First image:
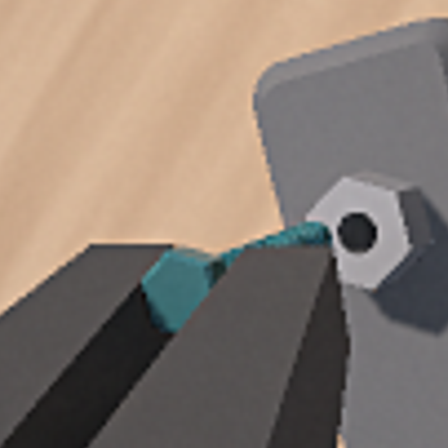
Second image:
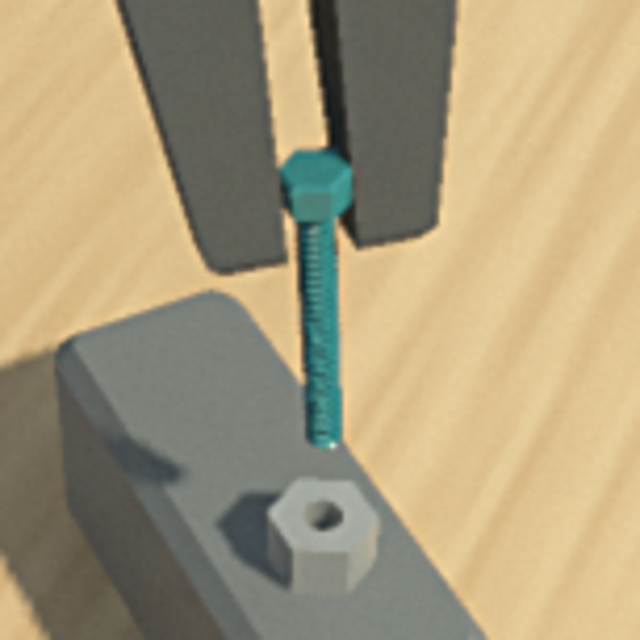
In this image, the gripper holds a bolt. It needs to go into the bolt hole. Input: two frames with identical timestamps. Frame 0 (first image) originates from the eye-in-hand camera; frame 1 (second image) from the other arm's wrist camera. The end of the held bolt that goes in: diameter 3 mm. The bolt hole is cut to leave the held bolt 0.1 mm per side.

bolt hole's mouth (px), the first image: [357, 233]
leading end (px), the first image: [314, 240]
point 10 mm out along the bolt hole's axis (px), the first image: [308, 248]
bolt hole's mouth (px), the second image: [323, 515]
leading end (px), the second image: [324, 436]
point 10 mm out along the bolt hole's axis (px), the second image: [328, 427]
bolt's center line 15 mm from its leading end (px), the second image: [318, 290]
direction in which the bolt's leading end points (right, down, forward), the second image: [0.11, 0.64, 0.76]
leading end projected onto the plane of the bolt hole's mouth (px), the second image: [319, 520]
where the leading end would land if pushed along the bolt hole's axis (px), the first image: [362, 226]
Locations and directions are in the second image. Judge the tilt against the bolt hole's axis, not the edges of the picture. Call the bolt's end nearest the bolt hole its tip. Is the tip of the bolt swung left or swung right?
It's swung right.
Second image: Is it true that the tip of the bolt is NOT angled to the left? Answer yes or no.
yes
